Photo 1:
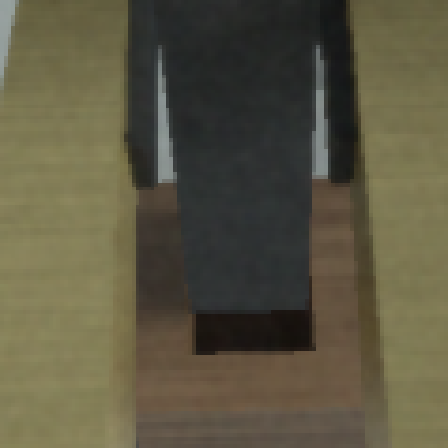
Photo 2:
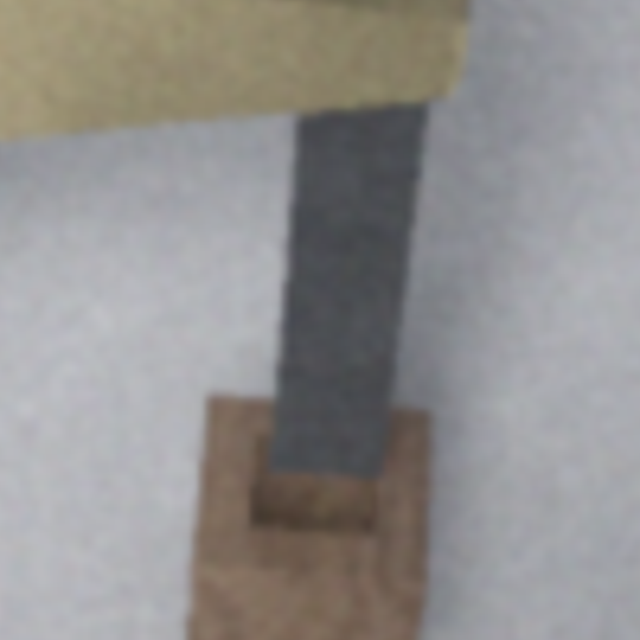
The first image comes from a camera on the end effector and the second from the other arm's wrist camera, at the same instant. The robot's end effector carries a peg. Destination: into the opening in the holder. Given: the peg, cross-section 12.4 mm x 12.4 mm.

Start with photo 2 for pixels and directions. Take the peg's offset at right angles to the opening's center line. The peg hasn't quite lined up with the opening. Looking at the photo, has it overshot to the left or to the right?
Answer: It has overshot to the right.
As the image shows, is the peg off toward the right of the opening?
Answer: Yes
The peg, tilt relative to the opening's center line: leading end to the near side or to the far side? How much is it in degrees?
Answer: far side, 0.1°
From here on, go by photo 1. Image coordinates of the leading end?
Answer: (247, 254)
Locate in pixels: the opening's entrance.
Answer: (249, 289)
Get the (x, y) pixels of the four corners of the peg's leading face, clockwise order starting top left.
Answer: (190, 201), (301, 199), (307, 309), (190, 312)
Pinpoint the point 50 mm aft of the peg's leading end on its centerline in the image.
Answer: (239, 32)
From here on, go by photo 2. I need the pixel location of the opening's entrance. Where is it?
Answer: (314, 484)
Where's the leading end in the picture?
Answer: (327, 434)
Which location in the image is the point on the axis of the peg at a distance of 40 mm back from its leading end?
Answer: (356, 154)
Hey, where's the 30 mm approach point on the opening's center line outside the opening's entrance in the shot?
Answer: (334, 288)
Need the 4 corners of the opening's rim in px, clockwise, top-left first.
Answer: (255, 434), (379, 443), (374, 536), (247, 526)
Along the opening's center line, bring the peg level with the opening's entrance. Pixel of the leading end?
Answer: (321, 484)
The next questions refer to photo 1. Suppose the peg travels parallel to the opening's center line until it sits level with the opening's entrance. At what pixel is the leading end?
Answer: (248, 281)
